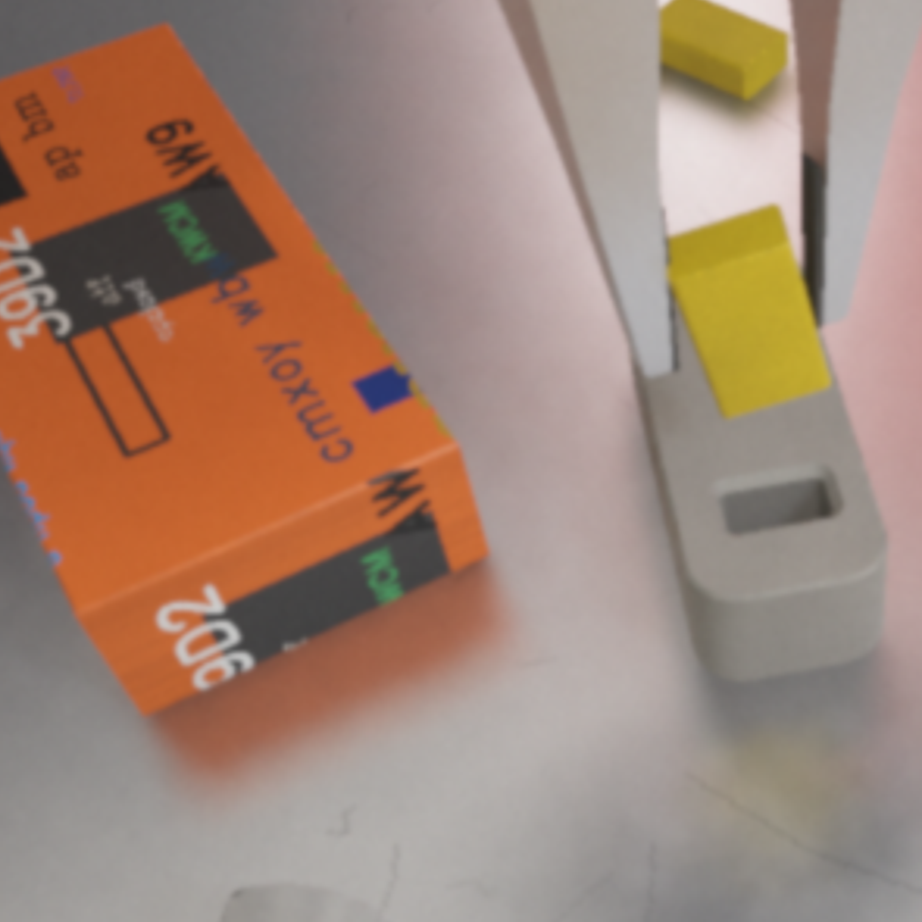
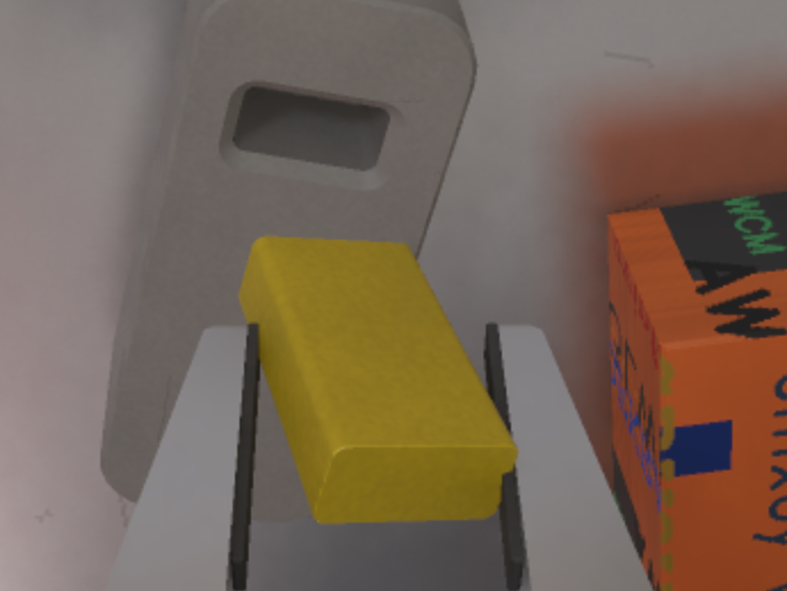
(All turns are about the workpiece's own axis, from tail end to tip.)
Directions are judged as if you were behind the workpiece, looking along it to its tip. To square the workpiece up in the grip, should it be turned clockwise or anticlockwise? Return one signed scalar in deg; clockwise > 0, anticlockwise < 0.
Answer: -15
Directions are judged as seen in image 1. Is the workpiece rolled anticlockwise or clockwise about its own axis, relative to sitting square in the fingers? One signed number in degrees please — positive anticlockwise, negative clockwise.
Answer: -15
